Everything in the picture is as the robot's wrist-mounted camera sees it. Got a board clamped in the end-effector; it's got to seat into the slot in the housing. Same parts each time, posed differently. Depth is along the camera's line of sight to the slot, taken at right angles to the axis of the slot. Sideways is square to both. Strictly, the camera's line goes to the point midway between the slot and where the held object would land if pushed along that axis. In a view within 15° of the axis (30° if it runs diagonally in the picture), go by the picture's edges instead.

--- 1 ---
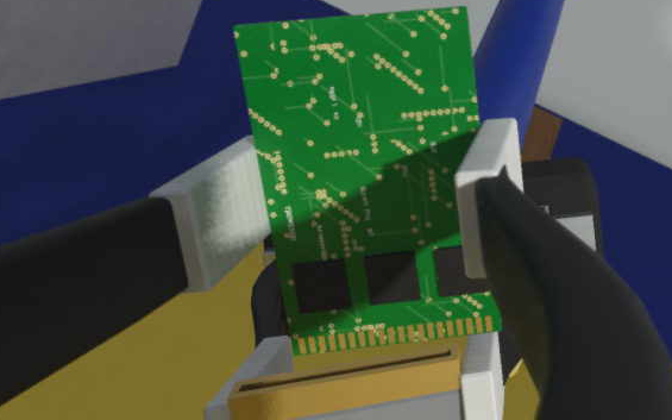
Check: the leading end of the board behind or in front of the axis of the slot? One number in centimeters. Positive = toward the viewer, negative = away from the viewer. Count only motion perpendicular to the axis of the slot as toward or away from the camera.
0.4
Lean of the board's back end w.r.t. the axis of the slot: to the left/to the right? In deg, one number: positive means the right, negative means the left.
0
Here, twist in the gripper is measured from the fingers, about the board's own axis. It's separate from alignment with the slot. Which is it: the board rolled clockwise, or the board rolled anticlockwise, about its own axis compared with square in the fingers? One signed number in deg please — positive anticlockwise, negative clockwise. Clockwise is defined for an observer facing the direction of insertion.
6
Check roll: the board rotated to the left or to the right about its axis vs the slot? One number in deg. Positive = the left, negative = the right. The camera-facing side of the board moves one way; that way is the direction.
5
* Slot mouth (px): (347, 370)
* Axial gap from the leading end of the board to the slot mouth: 0.6 cm

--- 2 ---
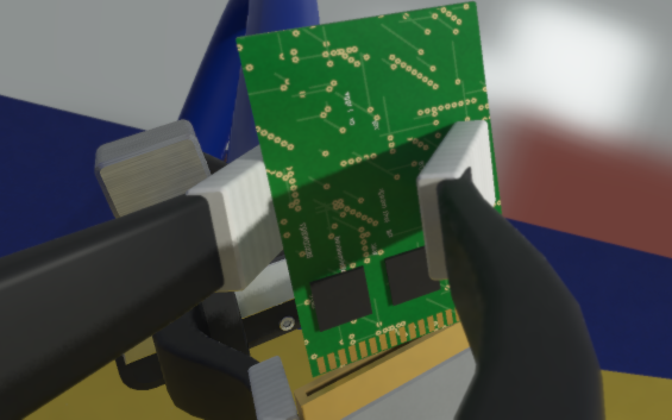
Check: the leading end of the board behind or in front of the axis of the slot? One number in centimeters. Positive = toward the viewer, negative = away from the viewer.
0.1
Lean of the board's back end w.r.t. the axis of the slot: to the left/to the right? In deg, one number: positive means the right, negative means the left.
0
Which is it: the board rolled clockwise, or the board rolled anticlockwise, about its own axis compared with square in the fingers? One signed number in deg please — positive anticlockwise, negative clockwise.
28
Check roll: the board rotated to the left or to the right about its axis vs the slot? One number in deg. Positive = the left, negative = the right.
12
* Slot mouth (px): (409, 339)
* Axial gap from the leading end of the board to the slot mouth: 0.1 cm

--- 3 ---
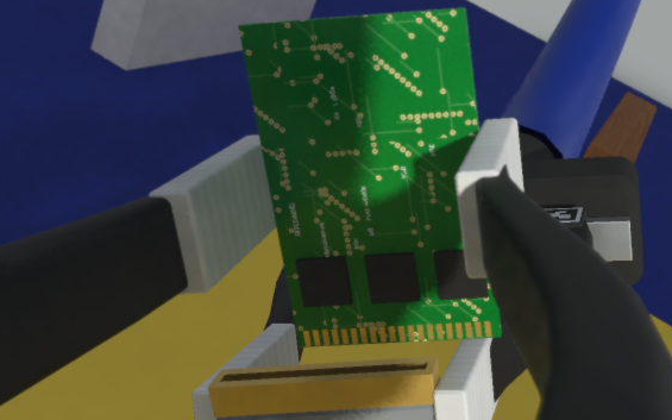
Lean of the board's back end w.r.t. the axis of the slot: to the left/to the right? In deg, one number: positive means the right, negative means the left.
0
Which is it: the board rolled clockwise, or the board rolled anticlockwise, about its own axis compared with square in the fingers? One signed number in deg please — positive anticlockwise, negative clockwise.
0
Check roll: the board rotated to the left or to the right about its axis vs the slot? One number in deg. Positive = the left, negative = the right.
1
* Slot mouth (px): (324, 371)
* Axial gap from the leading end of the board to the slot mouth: 0.4 cm

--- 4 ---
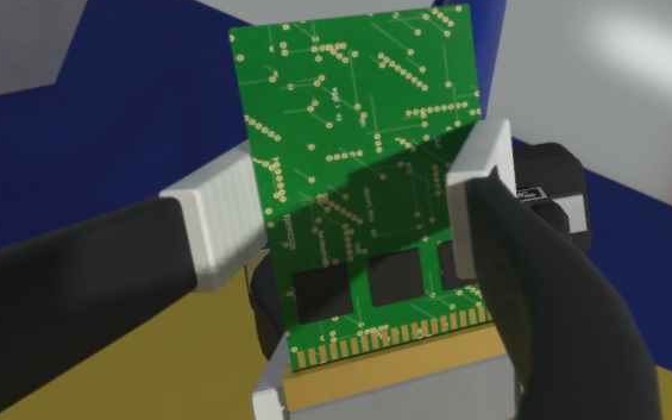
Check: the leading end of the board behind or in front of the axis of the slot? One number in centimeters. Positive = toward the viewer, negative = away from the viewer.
0.0
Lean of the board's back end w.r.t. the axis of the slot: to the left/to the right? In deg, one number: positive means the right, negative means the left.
0
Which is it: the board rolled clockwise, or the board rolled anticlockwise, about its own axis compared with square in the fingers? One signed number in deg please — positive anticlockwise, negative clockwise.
19
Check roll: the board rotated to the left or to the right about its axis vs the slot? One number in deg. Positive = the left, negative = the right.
0
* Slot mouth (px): (402, 341)
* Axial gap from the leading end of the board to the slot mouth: 0.0 cm

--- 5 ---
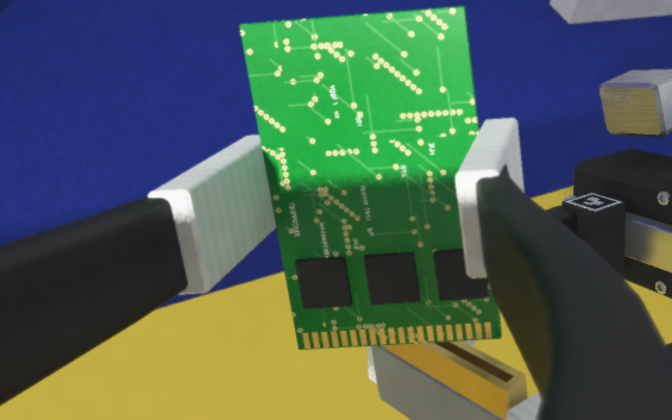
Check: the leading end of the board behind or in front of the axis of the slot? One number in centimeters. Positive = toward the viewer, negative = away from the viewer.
0.2
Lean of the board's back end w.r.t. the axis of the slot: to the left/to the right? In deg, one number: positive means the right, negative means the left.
0
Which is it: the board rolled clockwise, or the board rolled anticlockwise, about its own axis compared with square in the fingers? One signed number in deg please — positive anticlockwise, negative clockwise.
0
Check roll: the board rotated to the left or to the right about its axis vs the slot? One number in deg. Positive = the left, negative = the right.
-37
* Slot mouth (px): (438, 340)
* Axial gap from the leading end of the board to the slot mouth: 0.3 cm

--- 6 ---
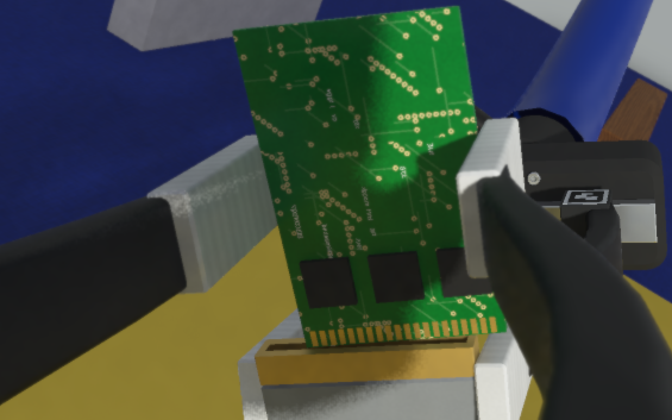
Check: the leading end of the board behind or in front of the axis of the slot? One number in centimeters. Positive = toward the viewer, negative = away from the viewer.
0.4
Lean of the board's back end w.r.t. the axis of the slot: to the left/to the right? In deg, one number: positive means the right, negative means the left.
-2
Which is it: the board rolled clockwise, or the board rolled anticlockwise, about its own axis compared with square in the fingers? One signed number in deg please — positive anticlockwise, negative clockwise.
0
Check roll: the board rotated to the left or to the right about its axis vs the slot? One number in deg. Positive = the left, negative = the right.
0
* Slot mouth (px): (366, 343)
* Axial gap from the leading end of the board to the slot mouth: 0.1 cm

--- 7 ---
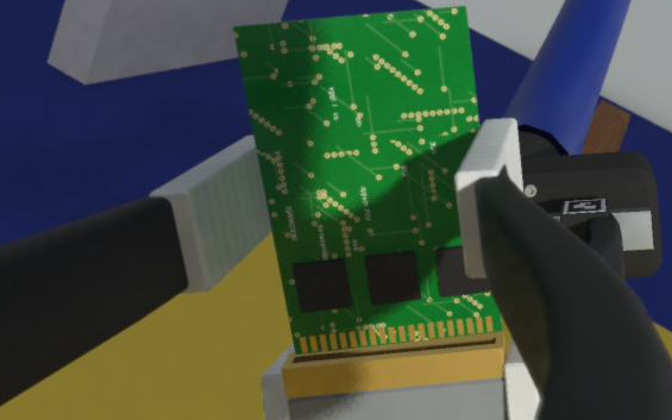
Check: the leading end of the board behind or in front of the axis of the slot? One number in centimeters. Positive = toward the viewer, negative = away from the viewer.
0.3
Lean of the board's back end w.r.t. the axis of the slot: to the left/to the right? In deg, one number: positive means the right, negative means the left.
0
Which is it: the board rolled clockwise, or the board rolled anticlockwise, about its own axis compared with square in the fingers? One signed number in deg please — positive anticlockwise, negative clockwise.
6
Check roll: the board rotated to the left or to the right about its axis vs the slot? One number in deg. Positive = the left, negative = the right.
-1
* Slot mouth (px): (395, 350)
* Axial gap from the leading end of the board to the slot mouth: 0.3 cm

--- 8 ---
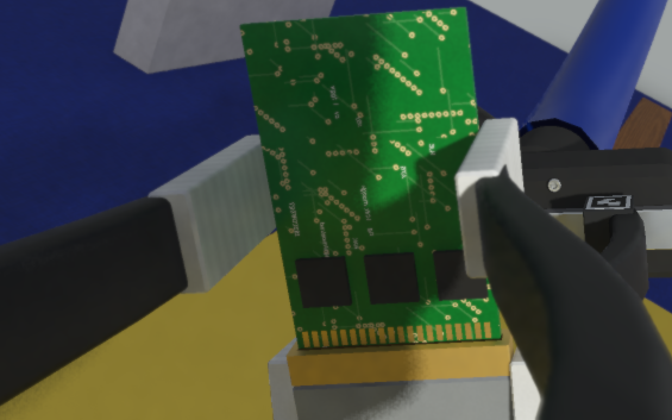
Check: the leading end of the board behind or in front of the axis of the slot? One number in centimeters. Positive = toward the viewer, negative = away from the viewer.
0.0
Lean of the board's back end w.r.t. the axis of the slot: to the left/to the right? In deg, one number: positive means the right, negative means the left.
0
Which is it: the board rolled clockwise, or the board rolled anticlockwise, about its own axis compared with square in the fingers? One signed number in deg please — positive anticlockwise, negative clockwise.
0
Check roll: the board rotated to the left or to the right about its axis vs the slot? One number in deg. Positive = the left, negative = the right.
0
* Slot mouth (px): (400, 342)
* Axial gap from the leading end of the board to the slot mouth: 0.0 cm
